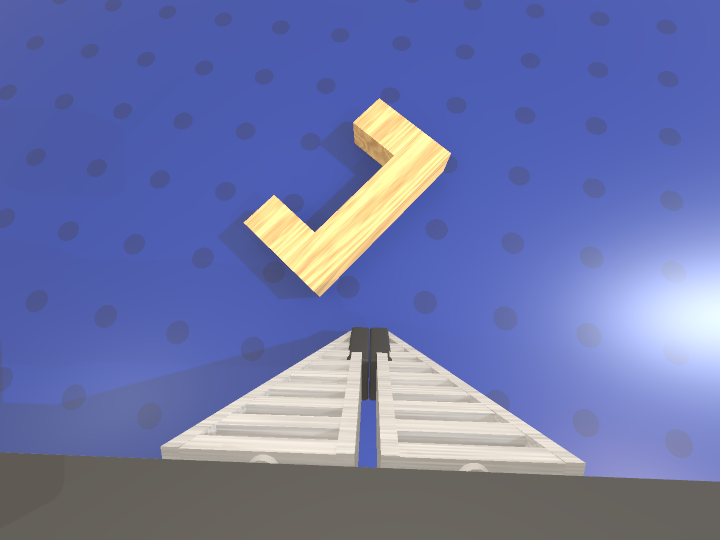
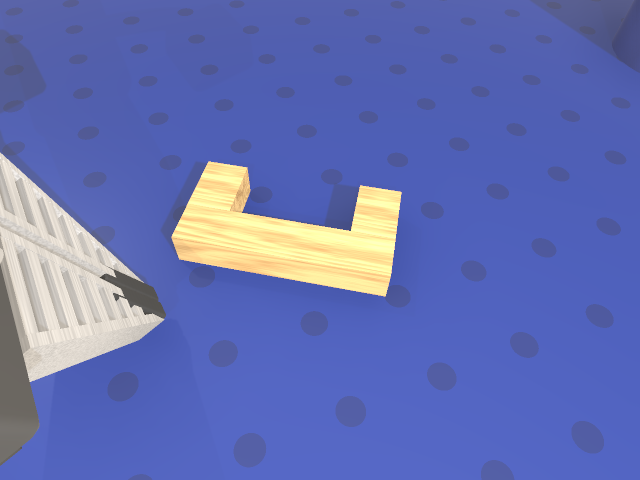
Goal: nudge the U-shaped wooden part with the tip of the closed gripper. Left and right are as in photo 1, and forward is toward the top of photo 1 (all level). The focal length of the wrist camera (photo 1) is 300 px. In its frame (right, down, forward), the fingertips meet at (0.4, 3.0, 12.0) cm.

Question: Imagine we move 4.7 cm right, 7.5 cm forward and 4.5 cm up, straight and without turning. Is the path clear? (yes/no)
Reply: yes

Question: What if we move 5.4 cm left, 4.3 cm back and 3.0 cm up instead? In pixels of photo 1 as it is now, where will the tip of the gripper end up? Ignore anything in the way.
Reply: (173, 507)

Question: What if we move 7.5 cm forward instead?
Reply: (368, 174)
